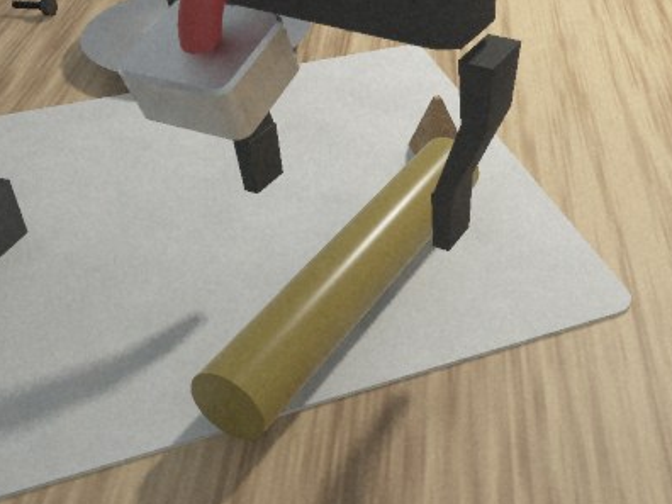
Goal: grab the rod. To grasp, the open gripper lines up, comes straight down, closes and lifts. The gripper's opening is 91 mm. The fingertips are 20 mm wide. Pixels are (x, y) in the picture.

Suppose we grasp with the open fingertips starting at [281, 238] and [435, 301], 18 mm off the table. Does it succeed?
Yes
